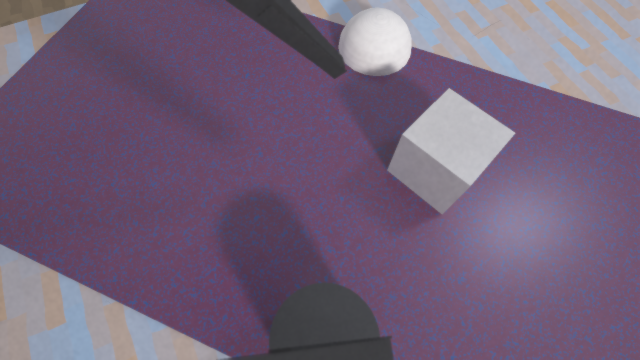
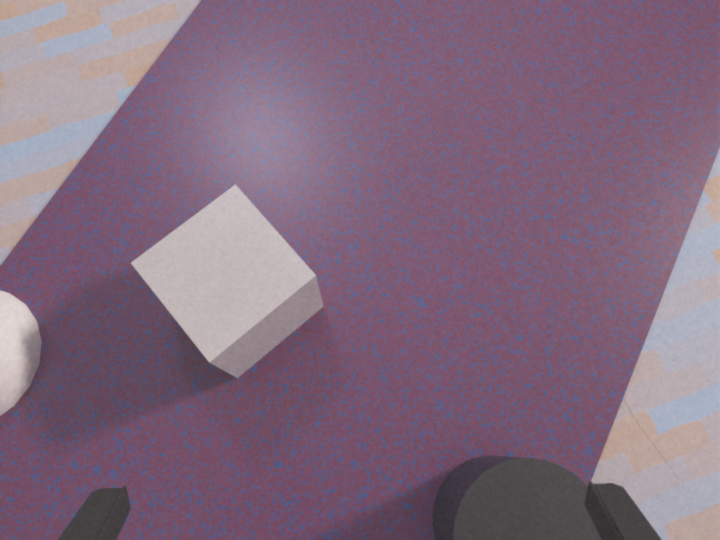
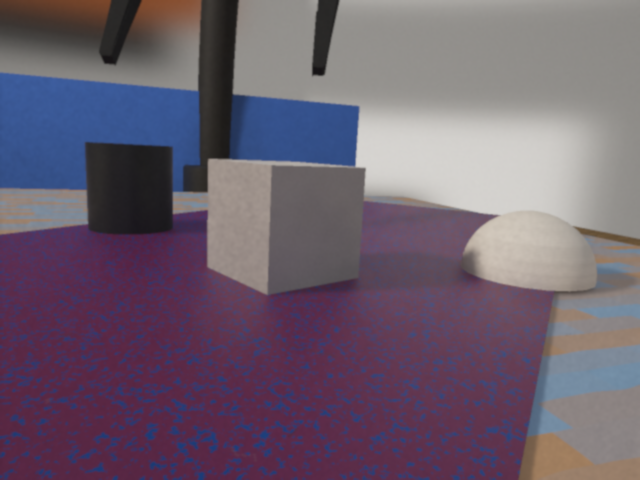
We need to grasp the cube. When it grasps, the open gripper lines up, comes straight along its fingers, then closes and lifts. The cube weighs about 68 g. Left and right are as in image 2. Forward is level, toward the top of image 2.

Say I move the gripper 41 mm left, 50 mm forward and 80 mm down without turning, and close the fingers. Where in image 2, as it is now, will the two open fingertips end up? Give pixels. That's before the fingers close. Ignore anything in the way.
(117, 334) and (378, 332)

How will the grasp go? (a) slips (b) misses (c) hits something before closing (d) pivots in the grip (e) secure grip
a

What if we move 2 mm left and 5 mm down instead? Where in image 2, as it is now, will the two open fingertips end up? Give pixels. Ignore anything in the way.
(127, 495) and (569, 491)

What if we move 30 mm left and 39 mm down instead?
(73, 485) and (424, 481)

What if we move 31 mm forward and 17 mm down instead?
(168, 362) and (547, 359)

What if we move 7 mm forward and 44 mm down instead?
(190, 459) and (525, 456)

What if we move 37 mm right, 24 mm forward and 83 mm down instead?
(324, 408) and (592, 405)
